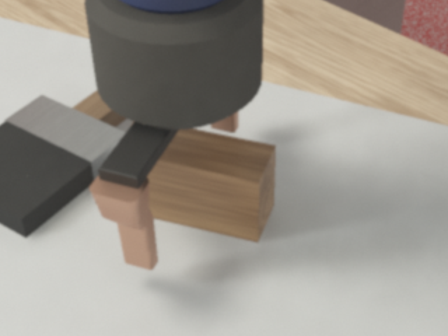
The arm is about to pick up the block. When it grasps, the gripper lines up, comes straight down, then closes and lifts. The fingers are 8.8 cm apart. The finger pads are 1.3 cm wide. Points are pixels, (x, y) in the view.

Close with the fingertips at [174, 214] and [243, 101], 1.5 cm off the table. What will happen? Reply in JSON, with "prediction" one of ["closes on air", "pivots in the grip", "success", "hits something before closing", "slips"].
{"prediction": "success"}
